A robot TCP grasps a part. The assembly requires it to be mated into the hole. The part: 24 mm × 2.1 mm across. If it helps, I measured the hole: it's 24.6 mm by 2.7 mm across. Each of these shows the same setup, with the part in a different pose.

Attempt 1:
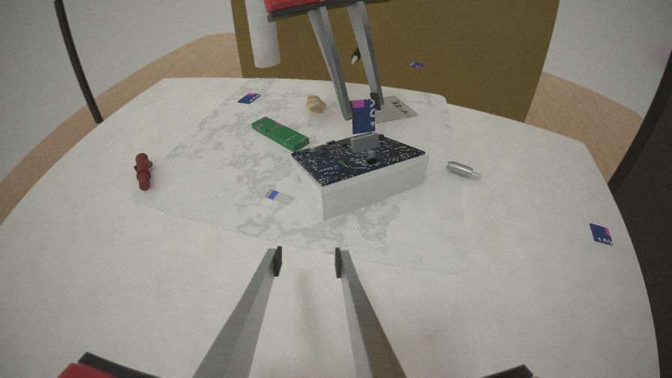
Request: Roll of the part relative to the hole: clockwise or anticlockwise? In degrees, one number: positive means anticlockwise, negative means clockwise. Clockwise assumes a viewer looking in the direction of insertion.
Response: 2.0
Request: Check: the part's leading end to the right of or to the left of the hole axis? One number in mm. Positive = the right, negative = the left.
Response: 0.0
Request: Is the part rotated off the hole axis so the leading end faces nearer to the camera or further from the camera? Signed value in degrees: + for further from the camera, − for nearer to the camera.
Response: -1.4
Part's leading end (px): (364, 132)
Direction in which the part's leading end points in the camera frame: [0.05, 0.91, 0.42]

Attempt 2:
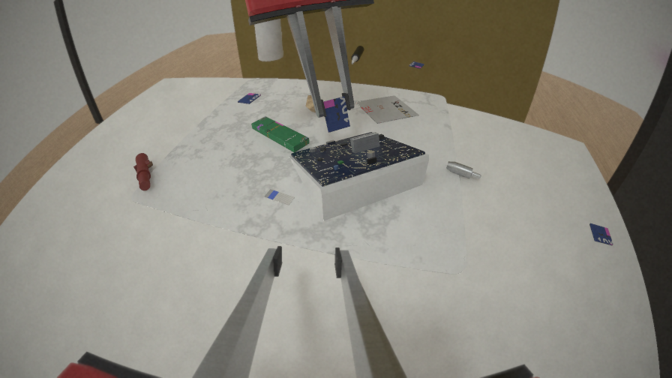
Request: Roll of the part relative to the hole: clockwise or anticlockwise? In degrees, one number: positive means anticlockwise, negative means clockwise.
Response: -1.8
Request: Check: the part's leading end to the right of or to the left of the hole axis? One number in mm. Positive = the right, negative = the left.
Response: -23.9
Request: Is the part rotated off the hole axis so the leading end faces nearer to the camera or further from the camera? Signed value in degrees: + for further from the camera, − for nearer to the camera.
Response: 1.2
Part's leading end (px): (339, 129)
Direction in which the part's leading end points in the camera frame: [0.20, 0.87, 0.44]

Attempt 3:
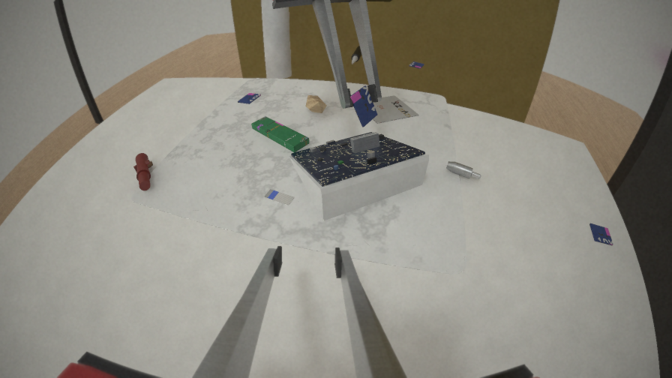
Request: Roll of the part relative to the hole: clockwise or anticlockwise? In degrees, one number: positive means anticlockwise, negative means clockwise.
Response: 21.6
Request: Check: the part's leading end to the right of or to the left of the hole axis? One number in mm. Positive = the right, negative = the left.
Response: 7.3
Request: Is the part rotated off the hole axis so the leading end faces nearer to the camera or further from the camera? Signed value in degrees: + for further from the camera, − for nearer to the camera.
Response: 8.6
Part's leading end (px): (370, 120)
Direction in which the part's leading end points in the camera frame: [0.40, 0.76, 0.51]

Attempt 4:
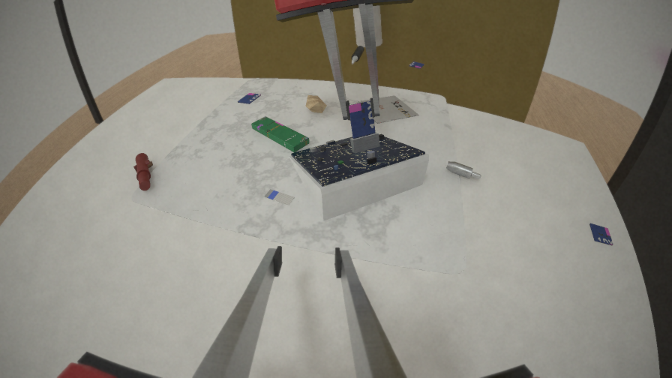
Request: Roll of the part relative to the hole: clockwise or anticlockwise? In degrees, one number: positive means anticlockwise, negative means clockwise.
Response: 0.0
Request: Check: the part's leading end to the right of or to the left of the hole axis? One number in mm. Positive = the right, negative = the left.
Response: -0.1
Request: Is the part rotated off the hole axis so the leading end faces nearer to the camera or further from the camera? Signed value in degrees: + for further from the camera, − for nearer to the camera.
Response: 0.0
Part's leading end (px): (364, 135)
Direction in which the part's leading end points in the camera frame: [0.16, 0.89, 0.43]

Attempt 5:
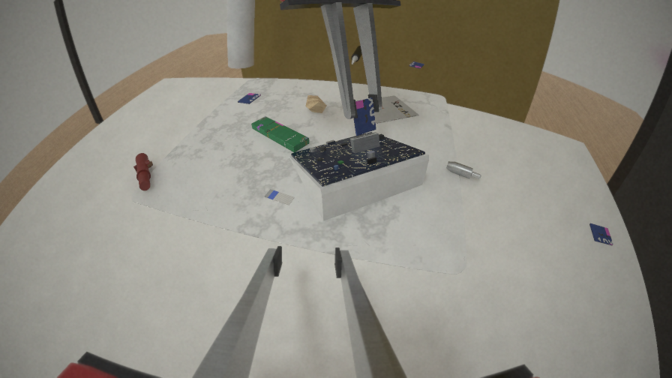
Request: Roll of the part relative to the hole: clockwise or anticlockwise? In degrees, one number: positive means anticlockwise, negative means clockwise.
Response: 11.3
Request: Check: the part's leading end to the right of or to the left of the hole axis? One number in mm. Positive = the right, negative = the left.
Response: 2.1
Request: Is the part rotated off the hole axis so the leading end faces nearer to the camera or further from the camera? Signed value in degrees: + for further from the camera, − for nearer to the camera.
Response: 0.0
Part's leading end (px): (366, 132)
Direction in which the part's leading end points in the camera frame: [0.15, 0.89, 0.43]

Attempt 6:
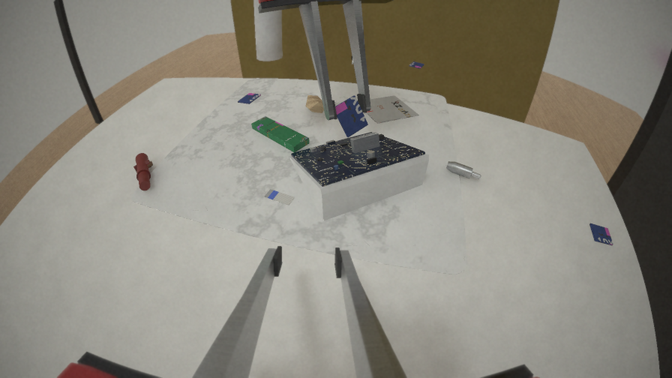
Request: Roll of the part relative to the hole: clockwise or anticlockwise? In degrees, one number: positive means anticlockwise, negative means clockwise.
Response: 0.0
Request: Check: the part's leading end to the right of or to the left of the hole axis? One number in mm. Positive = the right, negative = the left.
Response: -5.7
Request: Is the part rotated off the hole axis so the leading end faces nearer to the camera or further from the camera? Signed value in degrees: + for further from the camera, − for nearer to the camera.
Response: 9.0
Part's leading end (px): (357, 131)
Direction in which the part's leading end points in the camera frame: [0.42, 0.75, 0.51]

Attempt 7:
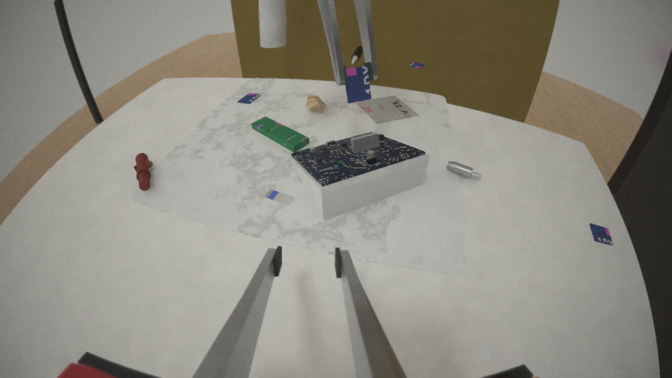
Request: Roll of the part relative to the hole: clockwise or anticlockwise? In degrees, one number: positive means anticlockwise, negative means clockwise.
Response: 0.0
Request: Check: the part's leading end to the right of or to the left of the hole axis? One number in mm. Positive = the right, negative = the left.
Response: 0.0
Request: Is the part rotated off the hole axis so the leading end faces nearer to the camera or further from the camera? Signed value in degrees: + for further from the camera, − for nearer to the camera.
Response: 0.0
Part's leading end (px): (359, 101)
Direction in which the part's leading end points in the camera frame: [0.15, 0.89, 0.43]

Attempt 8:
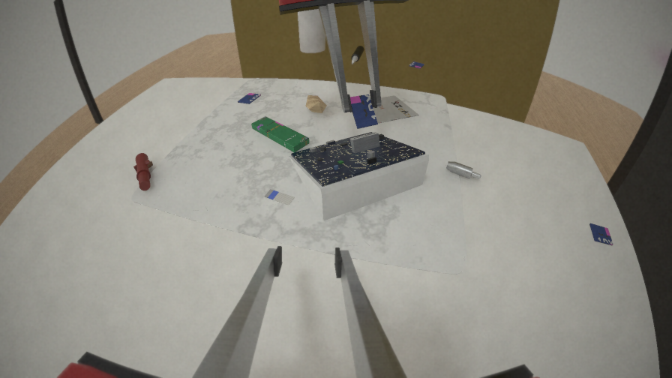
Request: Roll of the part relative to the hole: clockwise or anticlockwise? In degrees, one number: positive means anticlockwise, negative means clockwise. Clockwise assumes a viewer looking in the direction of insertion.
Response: 8.1
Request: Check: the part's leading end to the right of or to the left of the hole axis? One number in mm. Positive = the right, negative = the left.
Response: 4.4
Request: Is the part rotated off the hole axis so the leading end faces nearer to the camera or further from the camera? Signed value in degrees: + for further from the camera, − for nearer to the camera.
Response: -19.2
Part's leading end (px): (367, 126)
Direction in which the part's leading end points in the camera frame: [0.28, 0.96, 0.09]
